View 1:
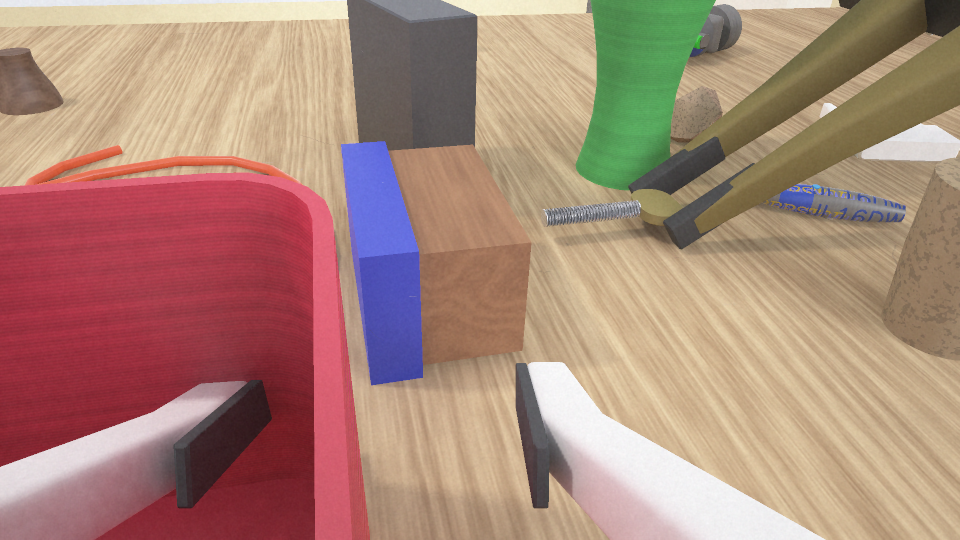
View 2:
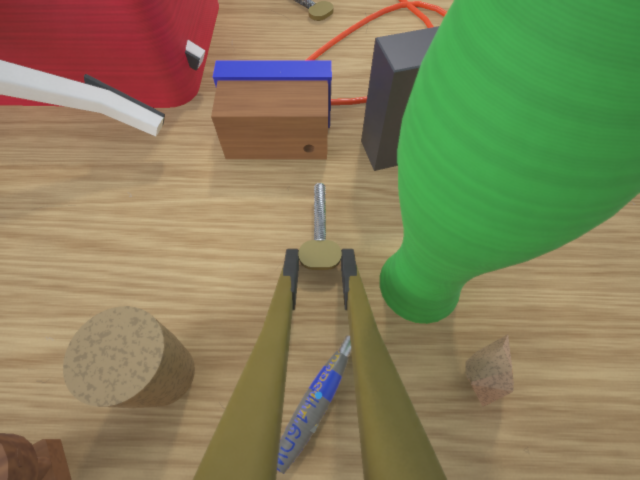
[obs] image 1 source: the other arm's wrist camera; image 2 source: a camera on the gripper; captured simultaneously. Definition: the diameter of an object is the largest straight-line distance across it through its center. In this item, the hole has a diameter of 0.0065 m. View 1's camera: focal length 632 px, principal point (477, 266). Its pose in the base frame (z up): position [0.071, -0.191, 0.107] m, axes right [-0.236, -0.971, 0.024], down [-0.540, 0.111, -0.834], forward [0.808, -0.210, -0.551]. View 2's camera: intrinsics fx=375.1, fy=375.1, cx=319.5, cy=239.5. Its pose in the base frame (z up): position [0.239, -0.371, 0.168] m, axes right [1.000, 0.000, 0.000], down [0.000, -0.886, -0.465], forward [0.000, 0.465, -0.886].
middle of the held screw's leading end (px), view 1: (543, 218)
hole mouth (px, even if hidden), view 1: (478, 227)
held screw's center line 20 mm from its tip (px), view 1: (601, 212)
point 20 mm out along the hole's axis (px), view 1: (541, 221)
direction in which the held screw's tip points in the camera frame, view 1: [-0.97, 0.11, -0.21]
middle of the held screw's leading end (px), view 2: (319, 185)
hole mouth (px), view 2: (309, 148)
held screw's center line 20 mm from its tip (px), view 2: (319, 219)
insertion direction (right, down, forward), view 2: [0.00, -0.89, 0.46]
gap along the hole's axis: 23 mm
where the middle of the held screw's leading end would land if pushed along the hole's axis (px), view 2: (319, 151)
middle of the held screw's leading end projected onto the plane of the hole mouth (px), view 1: (474, 225)
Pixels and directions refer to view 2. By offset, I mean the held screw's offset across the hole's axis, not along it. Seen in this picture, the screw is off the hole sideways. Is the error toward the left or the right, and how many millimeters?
Toward the right, 6 mm
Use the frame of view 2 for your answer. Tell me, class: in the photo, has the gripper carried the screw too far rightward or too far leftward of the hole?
It has carried it too far rightward.
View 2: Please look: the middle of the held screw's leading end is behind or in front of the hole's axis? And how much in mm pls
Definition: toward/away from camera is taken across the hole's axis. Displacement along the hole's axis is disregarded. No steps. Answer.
2 mm behind
